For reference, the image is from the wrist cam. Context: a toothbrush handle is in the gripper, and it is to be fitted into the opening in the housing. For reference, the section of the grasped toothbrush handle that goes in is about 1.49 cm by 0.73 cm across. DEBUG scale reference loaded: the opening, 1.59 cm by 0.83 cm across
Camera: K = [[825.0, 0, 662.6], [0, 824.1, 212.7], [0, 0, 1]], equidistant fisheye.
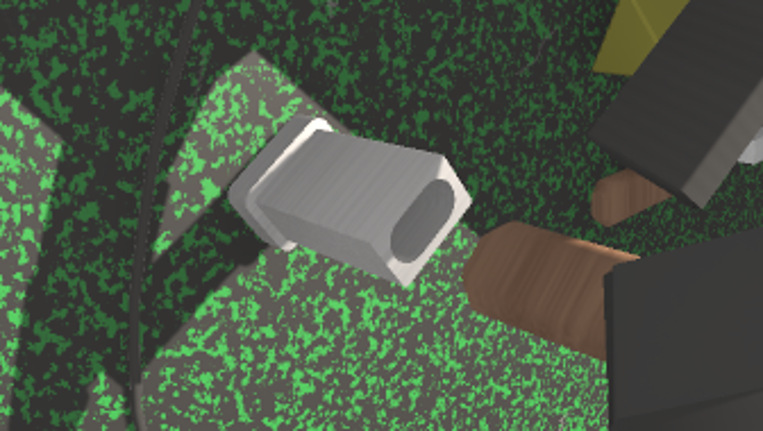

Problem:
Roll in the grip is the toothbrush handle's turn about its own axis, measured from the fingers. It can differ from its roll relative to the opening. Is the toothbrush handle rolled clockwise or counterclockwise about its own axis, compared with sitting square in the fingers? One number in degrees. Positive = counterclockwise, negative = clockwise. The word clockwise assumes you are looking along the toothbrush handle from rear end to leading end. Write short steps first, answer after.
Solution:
Across its leading end, its midline runs from (465, 286) to (493, 235)
Square in the fingers, that would run from (463, 284) to (495, 237)
So it's rolled about 6° counterclockwise
Answer: 6
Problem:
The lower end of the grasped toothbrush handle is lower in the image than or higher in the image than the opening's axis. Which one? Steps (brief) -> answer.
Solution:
Leading end at (479, 260), opening at (423, 220)
Gap along the axis ≈ 15.3 mm
Pushed straight in, it lands at (412, 239)
Its miss has a component of 20.8 px down in the image
Scale that way ≈ 6.18 px/mm
Offset = 20.8 / 6.18 = 3.4 mm
Answer: lower
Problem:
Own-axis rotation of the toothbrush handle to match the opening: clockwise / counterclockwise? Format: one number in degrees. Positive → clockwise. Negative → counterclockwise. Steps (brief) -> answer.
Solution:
Across its leading end, its midline runs from (465, 286) to (493, 235)
Matched to the opening, that would run from (462, 283) to (496, 238)
So it's rolled about 10° counterclockwise
Answer: 10
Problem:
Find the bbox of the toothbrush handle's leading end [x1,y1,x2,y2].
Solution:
[461, 233, 496, 287]
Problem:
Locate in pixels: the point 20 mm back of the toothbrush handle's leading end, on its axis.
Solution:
(583, 295)
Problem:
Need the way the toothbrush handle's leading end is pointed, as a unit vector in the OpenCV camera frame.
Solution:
[-0.83, -0.20, 0.52]
